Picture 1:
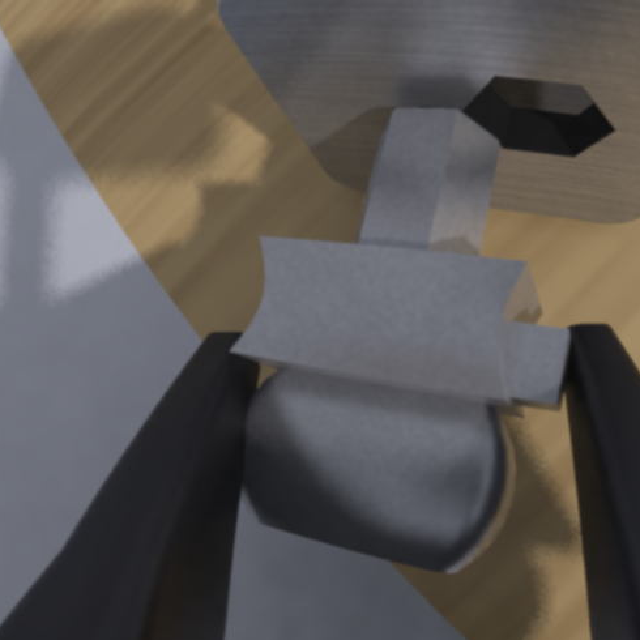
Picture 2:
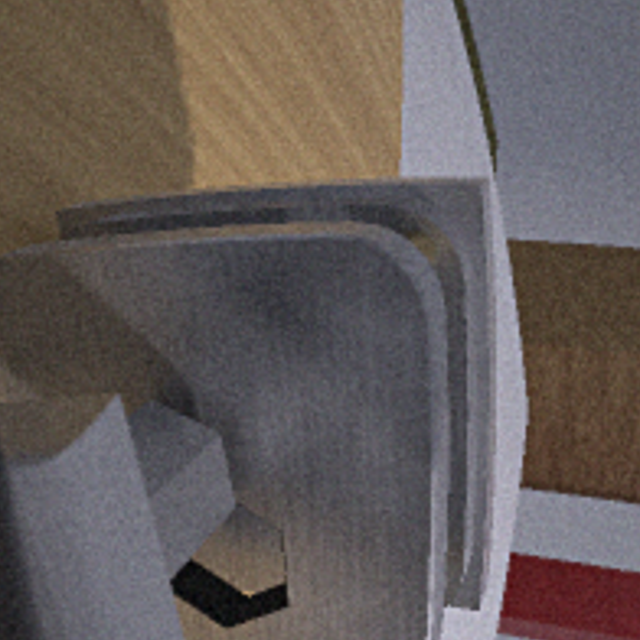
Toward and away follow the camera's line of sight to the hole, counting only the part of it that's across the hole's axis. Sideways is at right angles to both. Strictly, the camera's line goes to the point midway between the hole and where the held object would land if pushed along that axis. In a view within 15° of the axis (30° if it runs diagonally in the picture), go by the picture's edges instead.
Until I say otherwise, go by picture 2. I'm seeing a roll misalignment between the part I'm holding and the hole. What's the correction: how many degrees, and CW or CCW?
5° CW
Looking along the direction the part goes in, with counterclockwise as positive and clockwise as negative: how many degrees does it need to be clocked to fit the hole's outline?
-5°
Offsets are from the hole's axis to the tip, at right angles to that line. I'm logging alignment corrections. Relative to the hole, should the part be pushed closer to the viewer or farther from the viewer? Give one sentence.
It should be pushed farther from the viewer.
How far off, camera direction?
7.4 mm too close to the camera.
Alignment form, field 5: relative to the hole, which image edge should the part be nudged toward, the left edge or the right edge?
Right edge
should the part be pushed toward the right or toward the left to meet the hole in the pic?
toward the right
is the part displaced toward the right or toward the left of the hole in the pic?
toward the left
